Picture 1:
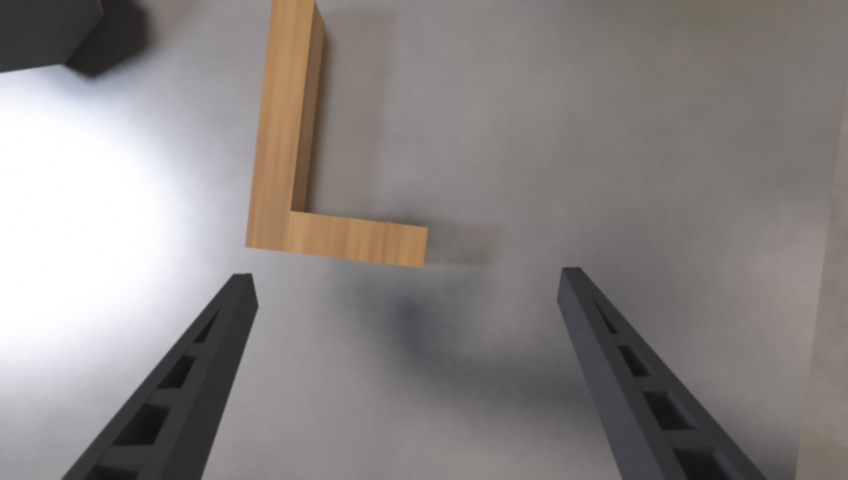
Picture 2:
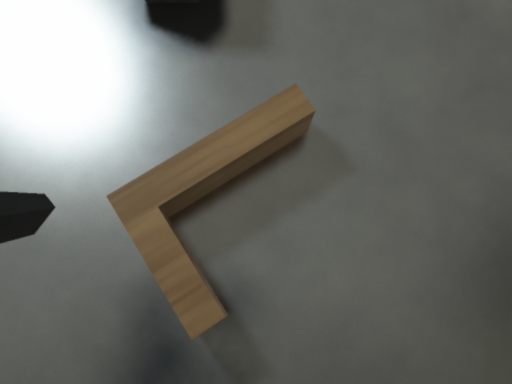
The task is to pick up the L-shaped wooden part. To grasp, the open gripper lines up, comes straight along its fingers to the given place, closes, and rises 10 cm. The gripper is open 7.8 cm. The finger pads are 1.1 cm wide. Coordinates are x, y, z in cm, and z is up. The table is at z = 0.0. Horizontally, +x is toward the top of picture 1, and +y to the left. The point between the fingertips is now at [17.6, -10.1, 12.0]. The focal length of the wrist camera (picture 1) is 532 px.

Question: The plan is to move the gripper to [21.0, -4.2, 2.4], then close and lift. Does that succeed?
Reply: Yes.
